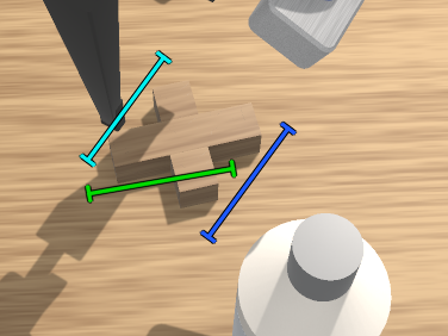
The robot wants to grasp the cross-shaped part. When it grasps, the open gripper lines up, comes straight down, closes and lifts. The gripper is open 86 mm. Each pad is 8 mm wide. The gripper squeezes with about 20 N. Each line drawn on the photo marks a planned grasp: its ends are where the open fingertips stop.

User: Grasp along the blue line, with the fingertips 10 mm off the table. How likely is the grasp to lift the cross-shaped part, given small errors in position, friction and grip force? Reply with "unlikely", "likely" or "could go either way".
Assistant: unlikely
